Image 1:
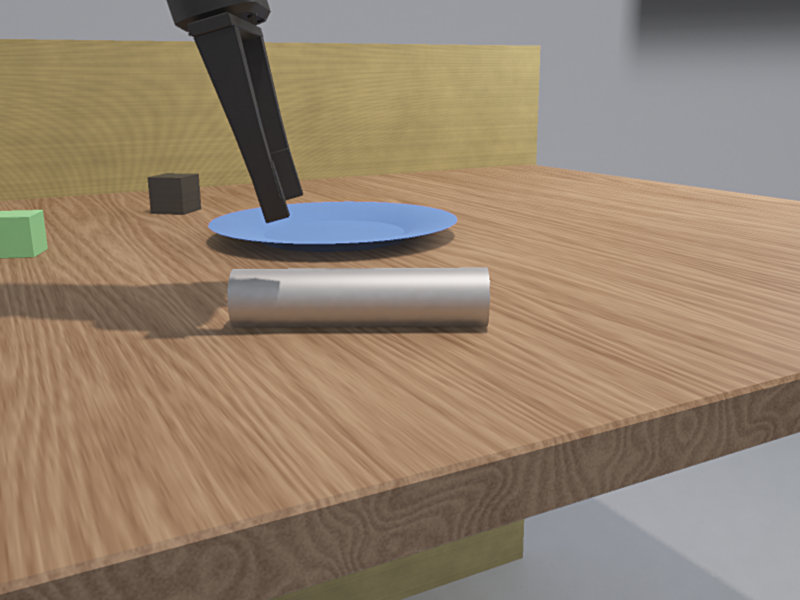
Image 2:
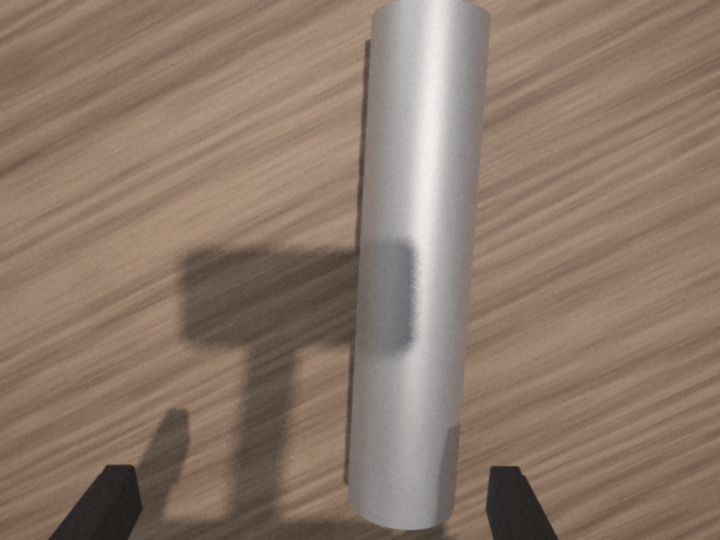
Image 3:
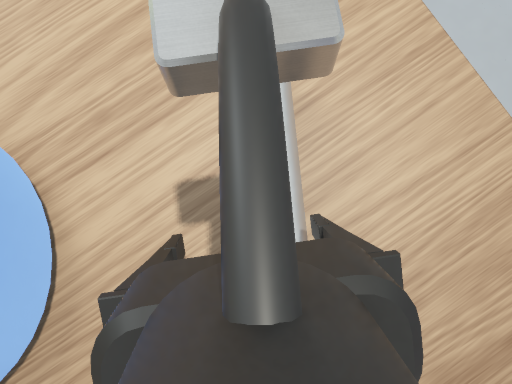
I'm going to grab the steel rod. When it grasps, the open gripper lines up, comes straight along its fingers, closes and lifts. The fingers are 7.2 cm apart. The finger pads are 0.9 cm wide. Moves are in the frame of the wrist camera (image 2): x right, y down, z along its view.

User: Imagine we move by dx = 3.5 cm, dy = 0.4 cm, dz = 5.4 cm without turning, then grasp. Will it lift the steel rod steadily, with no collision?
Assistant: No.
